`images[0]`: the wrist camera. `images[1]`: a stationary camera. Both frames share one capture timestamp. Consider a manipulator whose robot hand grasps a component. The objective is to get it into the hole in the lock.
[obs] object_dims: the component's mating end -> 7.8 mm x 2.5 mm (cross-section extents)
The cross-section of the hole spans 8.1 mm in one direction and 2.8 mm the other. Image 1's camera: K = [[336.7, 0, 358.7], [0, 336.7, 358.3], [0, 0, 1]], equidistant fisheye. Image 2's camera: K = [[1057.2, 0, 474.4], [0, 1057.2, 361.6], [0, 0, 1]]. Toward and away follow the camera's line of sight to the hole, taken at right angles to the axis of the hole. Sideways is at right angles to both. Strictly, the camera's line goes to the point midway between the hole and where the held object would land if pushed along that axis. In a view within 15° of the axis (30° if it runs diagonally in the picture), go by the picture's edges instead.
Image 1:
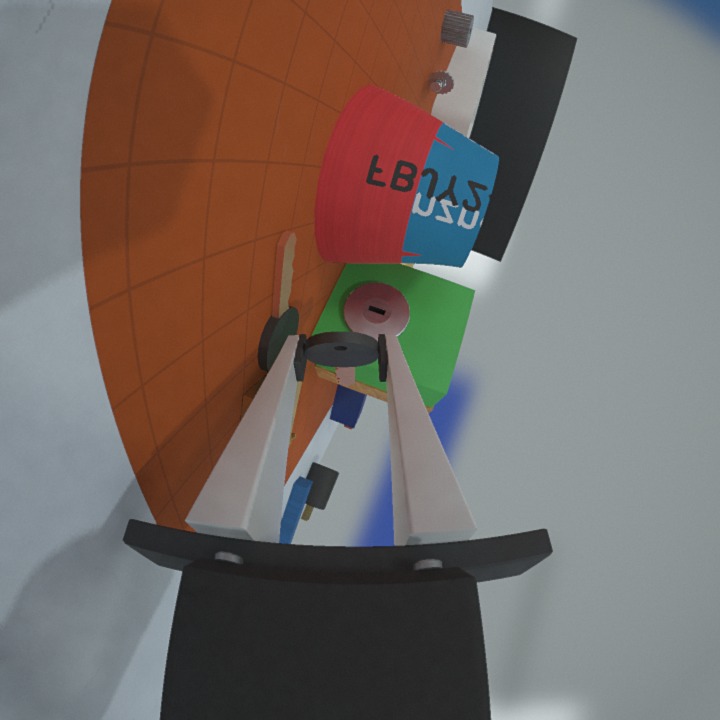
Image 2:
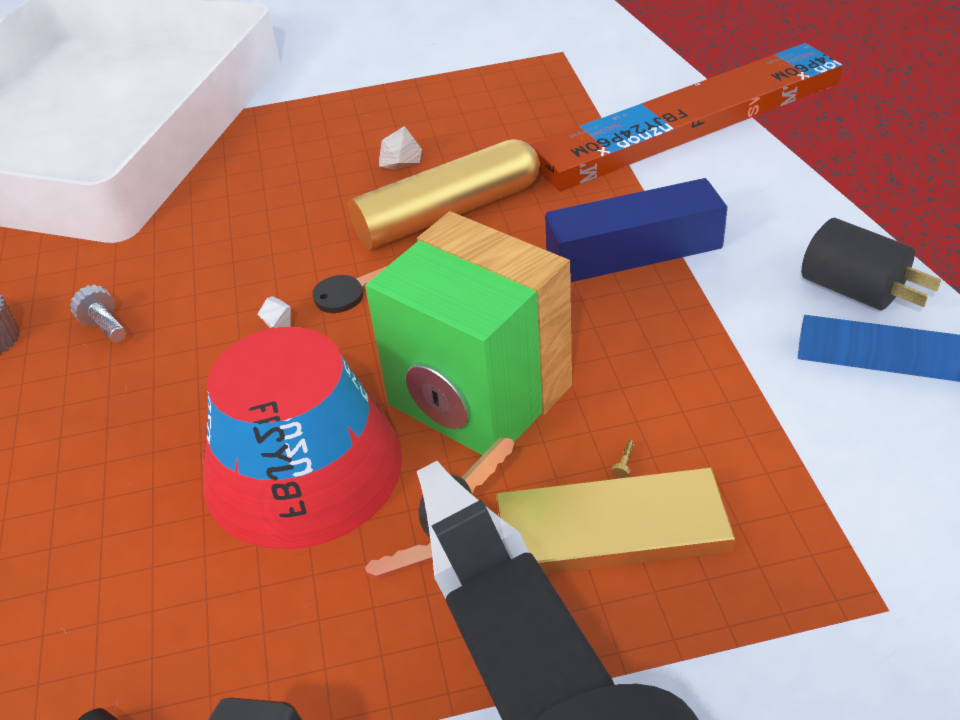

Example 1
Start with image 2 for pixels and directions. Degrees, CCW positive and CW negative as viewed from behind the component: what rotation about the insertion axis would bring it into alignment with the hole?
-21°
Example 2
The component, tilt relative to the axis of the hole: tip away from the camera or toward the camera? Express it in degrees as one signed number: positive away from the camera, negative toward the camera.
0
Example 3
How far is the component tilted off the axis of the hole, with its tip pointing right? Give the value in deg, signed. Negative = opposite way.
0
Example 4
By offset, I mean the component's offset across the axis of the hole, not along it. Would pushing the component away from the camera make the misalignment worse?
No
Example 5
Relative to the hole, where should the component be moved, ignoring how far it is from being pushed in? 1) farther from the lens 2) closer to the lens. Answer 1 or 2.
1
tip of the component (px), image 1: (346, 382)
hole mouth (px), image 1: (376, 310)
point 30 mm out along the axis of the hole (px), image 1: (380, 275)
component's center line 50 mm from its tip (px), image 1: (340, 337)
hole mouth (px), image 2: (435, 398)
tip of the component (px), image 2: (510, 440)
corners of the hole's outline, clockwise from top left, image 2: (431, 389), (437, 392), (439, 406), (433, 404)
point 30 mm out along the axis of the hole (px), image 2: (386, 445)
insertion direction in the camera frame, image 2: [0.61, -0.59, 0.53]
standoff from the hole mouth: 1.1 mm
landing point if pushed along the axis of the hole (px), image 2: (512, 438)
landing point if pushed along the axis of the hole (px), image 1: (346, 383)
